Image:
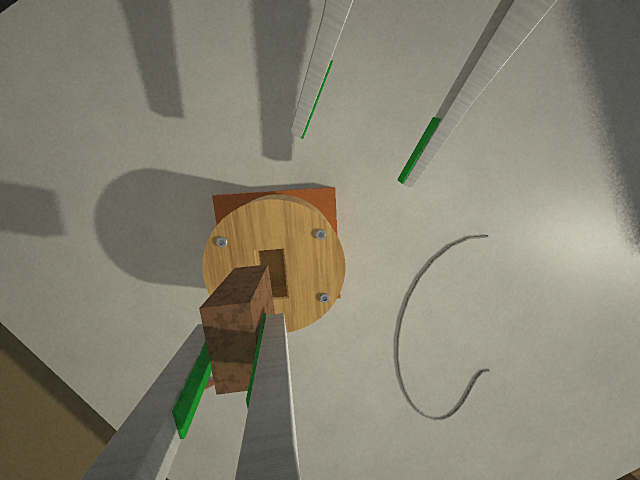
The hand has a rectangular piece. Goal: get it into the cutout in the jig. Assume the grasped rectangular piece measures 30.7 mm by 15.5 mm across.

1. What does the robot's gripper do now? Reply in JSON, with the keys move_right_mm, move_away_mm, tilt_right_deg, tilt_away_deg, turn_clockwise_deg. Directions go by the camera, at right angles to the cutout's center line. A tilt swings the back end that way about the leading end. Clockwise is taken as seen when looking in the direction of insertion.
{"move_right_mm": 4.5, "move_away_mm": 1.9, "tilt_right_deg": 2, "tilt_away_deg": 2, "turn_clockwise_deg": 2}
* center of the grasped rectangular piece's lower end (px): [256, 297]
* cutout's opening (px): [271, 274]
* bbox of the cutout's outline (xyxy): [255, 249, 287, 299]
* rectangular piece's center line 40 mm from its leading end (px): [234, 346]
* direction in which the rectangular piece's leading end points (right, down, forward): [-0.06, -0.19, 0.98]
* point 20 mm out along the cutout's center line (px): [268, 288]
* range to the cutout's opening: 16.8 cm
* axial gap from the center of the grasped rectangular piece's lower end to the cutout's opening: 38 mm
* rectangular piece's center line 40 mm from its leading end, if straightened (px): [237, 350]
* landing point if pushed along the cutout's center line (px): [265, 270]
